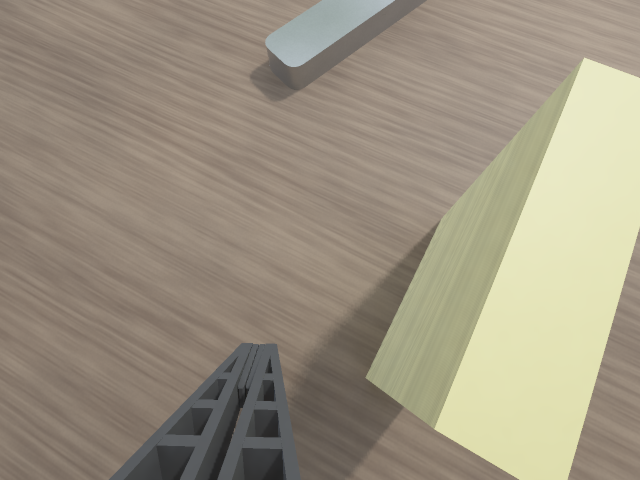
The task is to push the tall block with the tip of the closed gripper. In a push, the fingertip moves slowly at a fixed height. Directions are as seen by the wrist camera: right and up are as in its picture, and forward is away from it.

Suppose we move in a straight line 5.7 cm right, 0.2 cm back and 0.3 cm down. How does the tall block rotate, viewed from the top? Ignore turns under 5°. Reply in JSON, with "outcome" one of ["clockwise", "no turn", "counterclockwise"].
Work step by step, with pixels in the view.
The push goes from (259, 353) to (433, 365).
In the view, it goes mostly right.
The center of mass is at (468, 283). Projected to the push's height, it's at (436, 298).
The push's line passes below the center of mass.
Pushing right, below the center of mass, turns it counterclockwise.
Answer: {"outcome": "counterclockwise"}

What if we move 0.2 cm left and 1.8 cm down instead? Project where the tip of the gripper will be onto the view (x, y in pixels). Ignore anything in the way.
(253, 407)

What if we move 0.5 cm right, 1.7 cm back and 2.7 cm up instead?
(268, 278)

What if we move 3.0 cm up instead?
(260, 261)

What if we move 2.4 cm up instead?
(259, 280)
